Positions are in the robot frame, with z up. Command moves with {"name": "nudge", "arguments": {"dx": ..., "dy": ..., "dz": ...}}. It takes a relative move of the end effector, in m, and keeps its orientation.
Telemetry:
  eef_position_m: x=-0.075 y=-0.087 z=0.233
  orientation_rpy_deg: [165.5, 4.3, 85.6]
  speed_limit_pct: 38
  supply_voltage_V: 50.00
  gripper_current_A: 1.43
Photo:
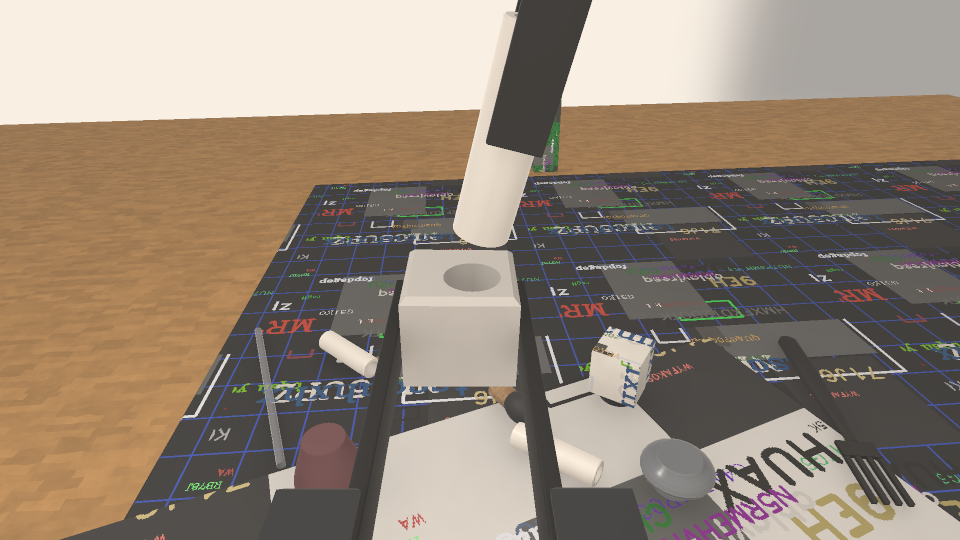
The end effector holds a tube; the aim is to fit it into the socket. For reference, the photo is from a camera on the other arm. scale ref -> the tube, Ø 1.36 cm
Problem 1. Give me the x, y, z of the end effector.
x=-0.075 y=-0.087 z=0.233
